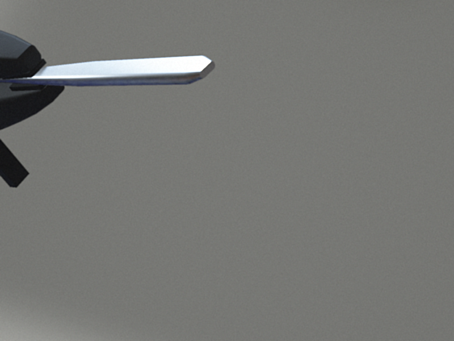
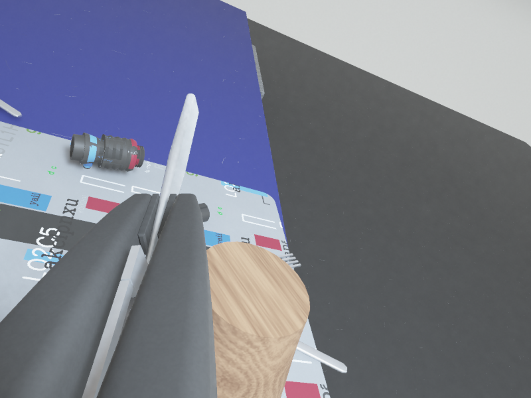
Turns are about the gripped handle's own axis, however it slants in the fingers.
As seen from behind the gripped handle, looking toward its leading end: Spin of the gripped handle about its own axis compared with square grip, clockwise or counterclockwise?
counterclockwise

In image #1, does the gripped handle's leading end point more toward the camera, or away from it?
toward
